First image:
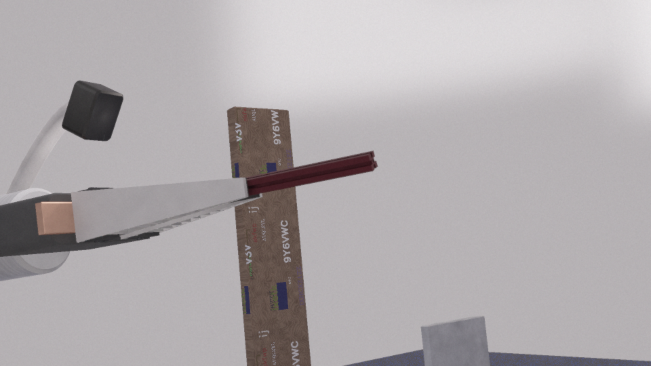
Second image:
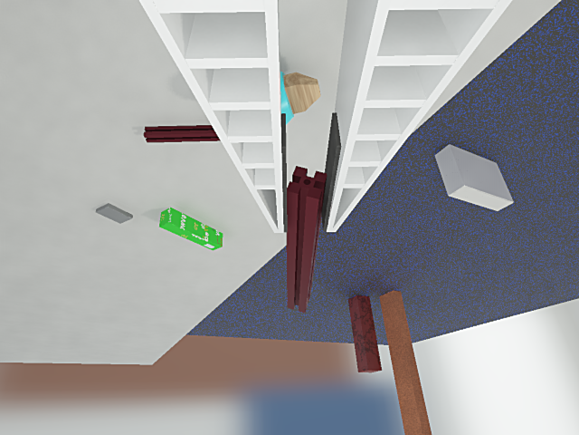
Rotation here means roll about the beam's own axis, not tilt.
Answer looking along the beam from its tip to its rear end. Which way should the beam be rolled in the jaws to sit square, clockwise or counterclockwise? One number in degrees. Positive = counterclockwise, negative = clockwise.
-19

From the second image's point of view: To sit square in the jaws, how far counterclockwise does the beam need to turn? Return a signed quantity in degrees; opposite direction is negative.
19

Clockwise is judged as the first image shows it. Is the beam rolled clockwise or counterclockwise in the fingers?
Counterclockwise

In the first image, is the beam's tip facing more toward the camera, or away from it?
Toward

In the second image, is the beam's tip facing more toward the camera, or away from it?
Away
